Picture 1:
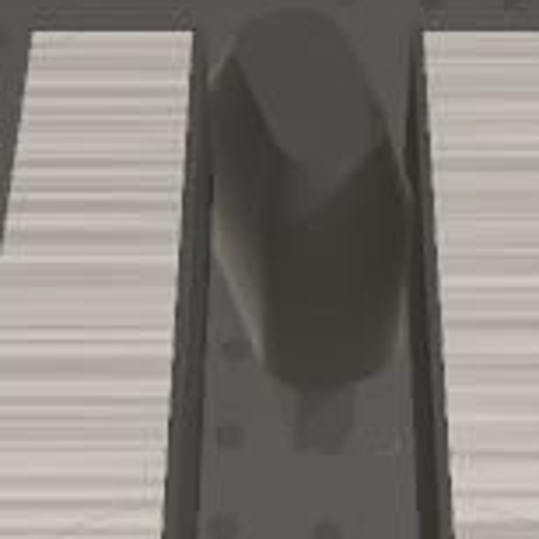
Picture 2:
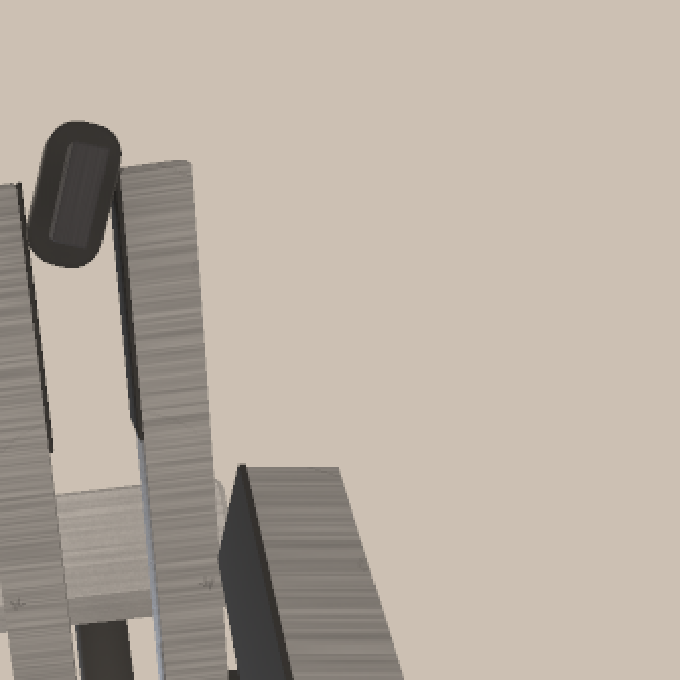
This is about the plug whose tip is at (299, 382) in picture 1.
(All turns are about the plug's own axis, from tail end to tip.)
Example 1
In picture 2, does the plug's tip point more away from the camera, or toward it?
toward
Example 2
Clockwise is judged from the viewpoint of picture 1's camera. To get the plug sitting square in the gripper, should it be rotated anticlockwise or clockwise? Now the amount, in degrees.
clockwise, 19°
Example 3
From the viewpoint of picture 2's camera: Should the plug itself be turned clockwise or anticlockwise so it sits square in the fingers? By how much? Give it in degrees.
anticlockwise, 19°
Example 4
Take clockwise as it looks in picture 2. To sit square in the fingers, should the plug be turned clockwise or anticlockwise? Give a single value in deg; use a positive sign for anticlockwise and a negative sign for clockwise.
19
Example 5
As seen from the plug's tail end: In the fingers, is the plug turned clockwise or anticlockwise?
anticlockwise
